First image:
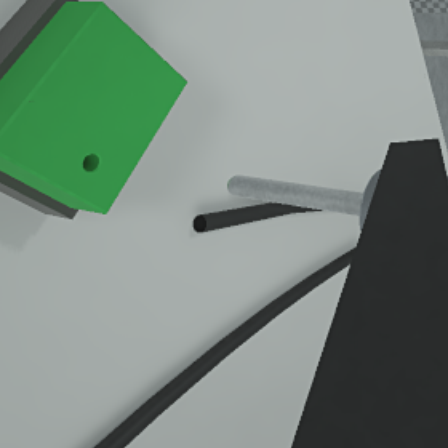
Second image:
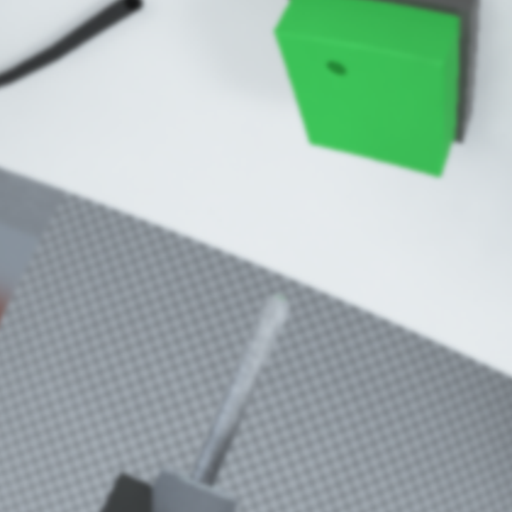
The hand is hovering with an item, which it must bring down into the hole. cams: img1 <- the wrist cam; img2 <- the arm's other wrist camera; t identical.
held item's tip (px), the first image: [230, 184]
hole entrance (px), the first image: [92, 162]
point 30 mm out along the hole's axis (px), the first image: [183, 176]
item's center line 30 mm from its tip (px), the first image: [360, 204]
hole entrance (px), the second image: [335, 69]
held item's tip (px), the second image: [281, 296]
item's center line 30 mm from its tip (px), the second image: [210, 462]
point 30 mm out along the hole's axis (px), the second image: [284, 185]
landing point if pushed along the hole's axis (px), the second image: [376, 66]
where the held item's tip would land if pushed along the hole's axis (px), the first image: [54, 157]
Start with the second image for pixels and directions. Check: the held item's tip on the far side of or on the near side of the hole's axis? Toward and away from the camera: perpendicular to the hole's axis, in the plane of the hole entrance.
near side
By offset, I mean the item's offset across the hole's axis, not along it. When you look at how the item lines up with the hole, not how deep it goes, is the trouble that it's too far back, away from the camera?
No
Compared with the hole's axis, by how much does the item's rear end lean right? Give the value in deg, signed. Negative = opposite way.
0.0
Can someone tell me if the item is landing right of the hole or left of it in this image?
It's landing right of it.
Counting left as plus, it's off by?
-7 mm
